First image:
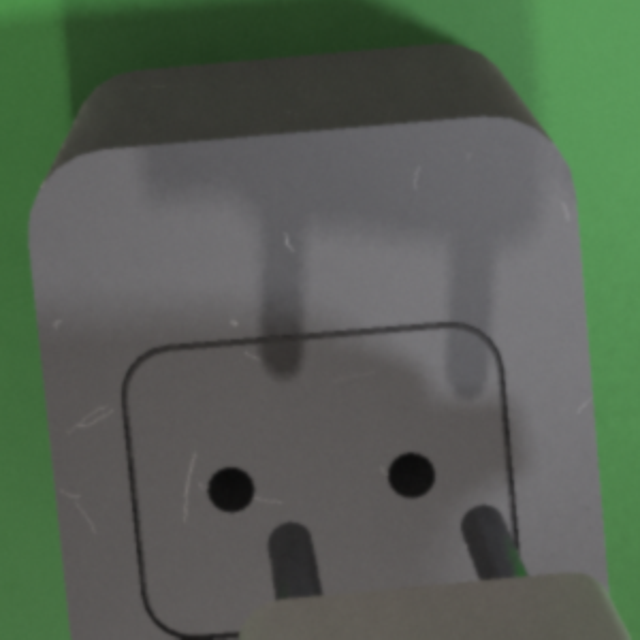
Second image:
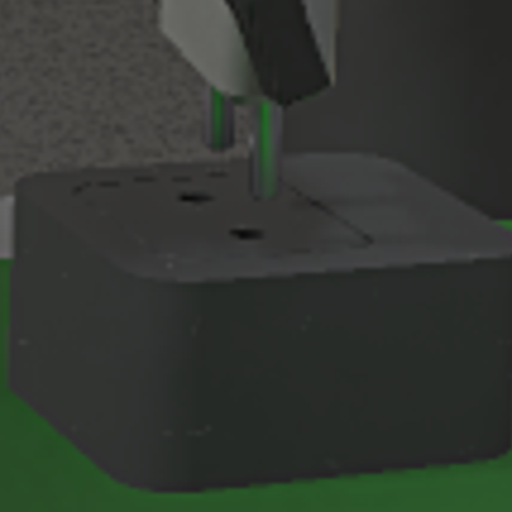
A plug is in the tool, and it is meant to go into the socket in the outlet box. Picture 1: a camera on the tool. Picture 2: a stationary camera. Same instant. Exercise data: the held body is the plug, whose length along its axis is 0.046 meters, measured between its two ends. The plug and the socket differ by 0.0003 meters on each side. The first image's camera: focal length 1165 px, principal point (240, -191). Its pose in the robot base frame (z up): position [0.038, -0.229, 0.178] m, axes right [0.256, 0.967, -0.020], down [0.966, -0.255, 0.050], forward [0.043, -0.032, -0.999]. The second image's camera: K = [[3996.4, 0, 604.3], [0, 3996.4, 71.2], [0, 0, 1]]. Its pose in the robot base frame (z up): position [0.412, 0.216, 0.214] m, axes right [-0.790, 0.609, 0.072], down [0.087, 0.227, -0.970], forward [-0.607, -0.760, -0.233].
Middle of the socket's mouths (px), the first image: (321, 482)
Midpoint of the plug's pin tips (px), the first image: (385, 530)
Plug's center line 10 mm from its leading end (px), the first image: (408, 610)
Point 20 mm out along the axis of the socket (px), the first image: (332, 625)
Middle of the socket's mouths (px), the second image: (221, 215)
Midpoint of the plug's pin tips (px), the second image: (240, 170)
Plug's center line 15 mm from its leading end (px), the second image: (244, 69)
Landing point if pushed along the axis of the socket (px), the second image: (237, 226)
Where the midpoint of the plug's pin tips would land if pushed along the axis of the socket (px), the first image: (377, 478)
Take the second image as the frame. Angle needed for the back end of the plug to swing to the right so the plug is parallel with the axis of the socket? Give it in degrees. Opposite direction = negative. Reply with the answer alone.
1
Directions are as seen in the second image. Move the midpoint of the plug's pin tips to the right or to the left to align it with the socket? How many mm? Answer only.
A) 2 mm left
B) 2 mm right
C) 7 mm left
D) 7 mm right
A
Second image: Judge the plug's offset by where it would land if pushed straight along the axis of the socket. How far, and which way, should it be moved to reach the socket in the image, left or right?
2 mm left
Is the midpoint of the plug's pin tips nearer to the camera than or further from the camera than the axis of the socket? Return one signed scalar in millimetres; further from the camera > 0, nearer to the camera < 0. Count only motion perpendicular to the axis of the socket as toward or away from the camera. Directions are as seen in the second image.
-5
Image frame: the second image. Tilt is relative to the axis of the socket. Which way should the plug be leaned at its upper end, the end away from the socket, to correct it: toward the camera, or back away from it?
Back away from it
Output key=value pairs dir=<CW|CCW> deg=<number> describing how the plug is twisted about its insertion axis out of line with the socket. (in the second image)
dir=CW deg=3
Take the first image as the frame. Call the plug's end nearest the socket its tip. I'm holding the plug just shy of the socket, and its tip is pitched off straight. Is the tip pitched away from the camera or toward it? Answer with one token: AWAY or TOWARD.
TOWARD
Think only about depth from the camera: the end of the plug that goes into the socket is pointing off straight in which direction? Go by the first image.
Toward the camera
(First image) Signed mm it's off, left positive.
-6 mm
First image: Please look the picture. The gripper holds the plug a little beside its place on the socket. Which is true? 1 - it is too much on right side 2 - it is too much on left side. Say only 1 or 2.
1
